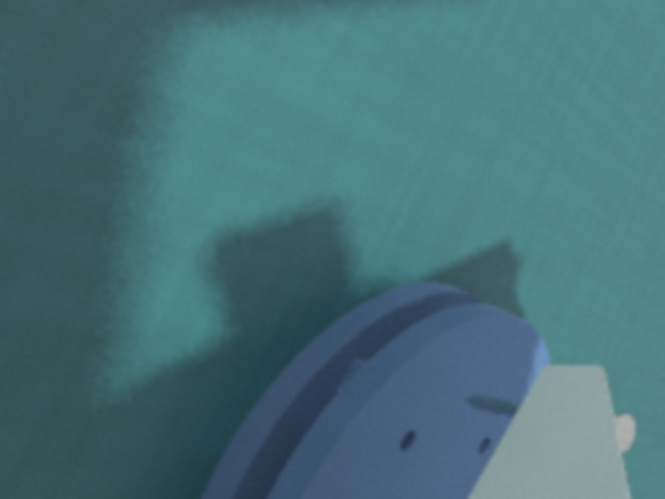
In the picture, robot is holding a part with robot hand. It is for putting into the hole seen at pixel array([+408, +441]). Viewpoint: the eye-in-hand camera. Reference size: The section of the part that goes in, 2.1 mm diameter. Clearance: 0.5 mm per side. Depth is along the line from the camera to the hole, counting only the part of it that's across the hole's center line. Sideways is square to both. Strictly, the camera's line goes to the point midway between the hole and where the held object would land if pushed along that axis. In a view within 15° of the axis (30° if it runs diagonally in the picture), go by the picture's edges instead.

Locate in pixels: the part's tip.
[465, 399]
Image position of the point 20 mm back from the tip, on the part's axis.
[560, 419]
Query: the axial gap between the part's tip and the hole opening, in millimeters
7.7
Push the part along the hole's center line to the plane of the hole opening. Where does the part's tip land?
[428, 379]
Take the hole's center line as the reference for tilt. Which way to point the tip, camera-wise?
Toward the camera.
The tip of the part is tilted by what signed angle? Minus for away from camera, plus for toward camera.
-19°
